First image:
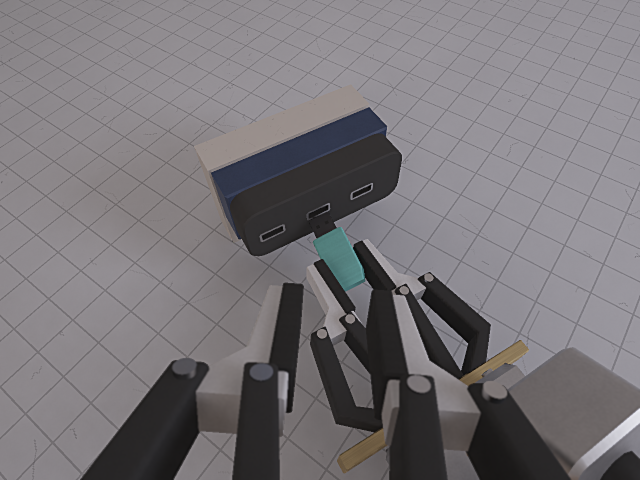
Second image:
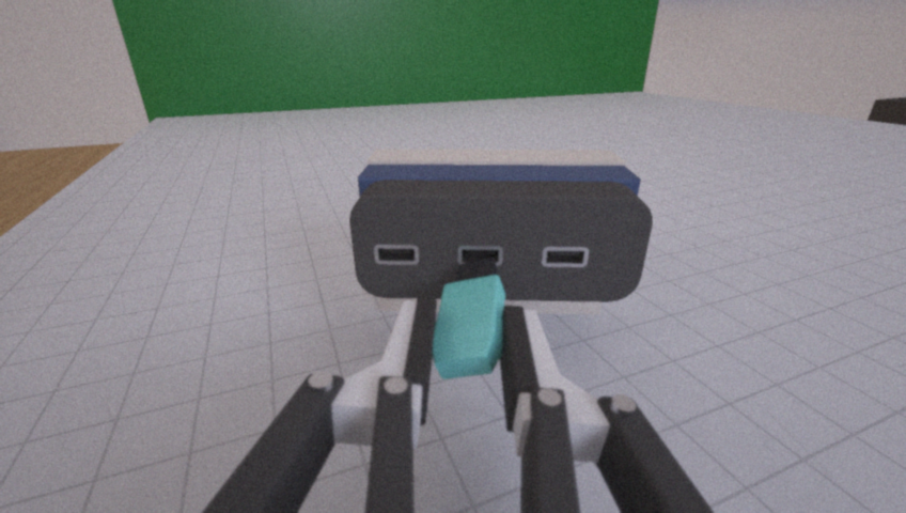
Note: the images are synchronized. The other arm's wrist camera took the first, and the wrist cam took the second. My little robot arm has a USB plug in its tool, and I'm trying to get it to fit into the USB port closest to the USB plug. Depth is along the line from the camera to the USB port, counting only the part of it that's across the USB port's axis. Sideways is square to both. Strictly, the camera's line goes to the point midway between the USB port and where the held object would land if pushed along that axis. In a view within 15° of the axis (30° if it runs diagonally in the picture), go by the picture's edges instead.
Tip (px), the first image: (319,217)
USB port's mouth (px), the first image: (318,211)
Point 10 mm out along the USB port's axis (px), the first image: (327,224)
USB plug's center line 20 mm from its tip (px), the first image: (334,248)
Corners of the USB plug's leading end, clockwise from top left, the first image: (308,221), (327,210), (329,213), (310,223)
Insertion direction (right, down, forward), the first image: [-0.49, -0.72, 0.49]
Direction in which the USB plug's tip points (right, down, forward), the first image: [-0.40, -0.84, 0.37]
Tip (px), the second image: (478,265)
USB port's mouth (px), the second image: (480,255)
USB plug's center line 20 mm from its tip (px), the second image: (472,306)
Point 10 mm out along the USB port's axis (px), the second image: (480,270)
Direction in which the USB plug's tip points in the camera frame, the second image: [0.13, -0.58, 0.81]
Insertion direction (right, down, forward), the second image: [0.04, -0.44, 0.90]
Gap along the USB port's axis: 1.6 mm
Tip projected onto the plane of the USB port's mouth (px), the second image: (477,263)
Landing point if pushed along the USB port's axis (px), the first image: (317,215)
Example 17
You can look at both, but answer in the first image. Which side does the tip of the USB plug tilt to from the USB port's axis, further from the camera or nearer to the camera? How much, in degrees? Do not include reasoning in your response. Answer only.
Nearer, 7°
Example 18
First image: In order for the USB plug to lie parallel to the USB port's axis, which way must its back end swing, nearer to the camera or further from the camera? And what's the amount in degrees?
Nearer, 7°
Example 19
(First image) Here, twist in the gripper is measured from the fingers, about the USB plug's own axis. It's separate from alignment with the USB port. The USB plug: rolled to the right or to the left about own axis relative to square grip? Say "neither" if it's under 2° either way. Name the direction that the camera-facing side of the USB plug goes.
Left
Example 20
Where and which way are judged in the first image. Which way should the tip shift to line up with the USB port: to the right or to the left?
Right
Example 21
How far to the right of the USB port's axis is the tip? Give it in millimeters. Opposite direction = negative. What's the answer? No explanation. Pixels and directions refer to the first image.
-1.6
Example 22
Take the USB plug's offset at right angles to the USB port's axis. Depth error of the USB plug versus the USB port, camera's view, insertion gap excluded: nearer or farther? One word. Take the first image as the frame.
farther
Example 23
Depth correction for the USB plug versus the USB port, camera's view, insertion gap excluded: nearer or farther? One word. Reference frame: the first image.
nearer
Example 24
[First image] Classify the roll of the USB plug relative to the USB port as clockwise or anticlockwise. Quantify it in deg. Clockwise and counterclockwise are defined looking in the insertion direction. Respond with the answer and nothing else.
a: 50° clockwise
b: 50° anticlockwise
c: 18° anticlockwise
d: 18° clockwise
c
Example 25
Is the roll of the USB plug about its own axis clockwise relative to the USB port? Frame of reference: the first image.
No
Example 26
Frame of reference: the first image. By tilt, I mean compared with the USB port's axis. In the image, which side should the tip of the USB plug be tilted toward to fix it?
Left
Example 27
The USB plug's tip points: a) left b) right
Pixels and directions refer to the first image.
b
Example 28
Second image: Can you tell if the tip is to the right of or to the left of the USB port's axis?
Left
